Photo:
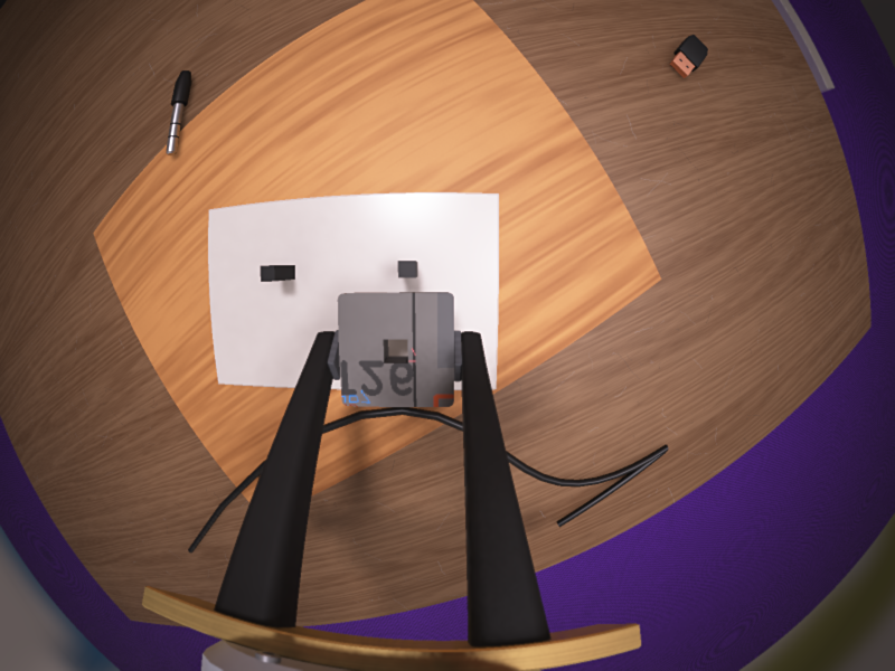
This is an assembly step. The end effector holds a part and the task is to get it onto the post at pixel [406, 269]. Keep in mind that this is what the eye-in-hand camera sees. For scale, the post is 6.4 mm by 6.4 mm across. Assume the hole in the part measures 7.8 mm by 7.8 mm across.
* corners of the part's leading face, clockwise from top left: [346, 292], [452, 291], [452, 395], [350, 395]
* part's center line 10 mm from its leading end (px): [396, 349]
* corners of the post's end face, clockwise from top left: [397, 260], [415, 260], [415, 277], [398, 278]
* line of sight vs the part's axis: 10.5 degrees
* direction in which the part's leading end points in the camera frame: [-0.03, -0.10, 0.99]
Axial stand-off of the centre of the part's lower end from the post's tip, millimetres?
Unclear from nearly end-on: roughly 0 to 11 mm. A side view would help.
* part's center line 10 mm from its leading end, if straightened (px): [396, 351]
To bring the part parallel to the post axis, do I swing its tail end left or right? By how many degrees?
0.0 degrees
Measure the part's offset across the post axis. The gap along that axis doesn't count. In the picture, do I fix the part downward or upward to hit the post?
Fix it upward in the picture.
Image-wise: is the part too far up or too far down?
Too far down
